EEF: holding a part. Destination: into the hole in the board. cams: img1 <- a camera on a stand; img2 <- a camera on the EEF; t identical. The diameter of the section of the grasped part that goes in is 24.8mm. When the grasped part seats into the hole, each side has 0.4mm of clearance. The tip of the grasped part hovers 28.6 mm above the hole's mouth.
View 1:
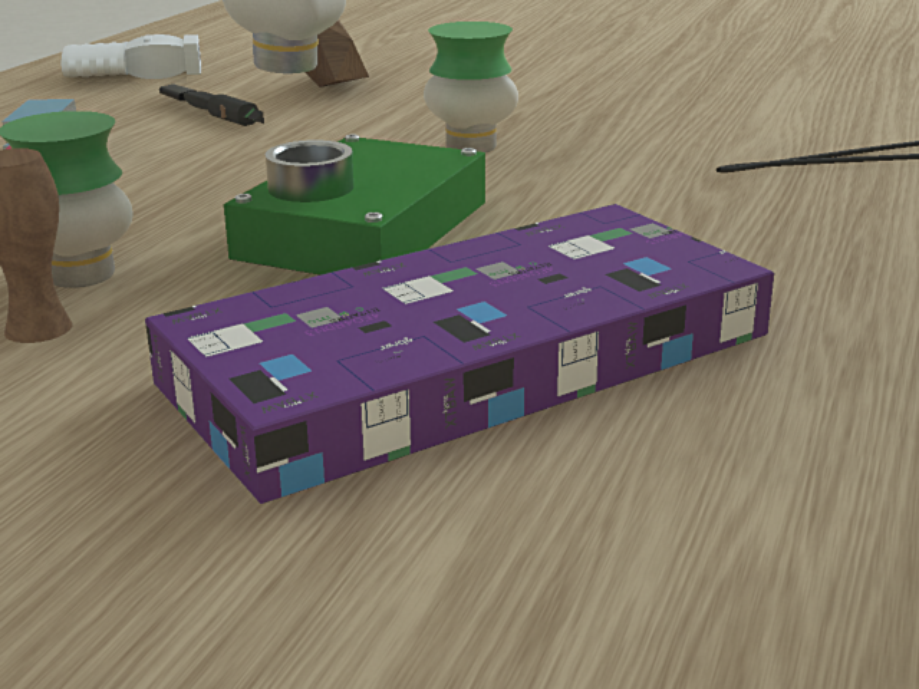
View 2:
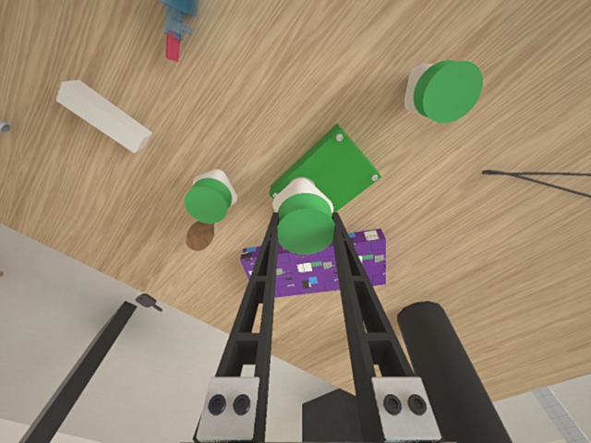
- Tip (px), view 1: (285, 65)
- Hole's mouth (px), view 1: (308, 152)
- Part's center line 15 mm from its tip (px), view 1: (285, 26)
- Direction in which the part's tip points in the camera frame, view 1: [-0.06, 0.88, 0.47]
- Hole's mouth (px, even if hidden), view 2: (302, 198)
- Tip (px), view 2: (301, 189)
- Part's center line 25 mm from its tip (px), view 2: (303, 205)
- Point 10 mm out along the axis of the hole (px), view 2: (302, 203)
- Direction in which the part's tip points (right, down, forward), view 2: [-0.04, -0.61, 0.79]
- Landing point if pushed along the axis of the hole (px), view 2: (301, 175)
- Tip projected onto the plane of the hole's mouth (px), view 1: (290, 136)
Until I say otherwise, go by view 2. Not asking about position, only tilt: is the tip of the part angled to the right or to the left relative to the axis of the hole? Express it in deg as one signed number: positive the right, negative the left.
-3
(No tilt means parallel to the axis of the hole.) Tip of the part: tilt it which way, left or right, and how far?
3° to the right
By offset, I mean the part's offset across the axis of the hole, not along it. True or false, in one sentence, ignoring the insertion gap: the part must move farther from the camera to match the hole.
True, it must move farther from the camera.
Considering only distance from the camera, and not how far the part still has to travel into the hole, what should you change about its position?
Move it farther from the camera
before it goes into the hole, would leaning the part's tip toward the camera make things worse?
yes
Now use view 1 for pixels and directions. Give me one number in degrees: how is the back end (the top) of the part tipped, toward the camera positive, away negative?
+3°
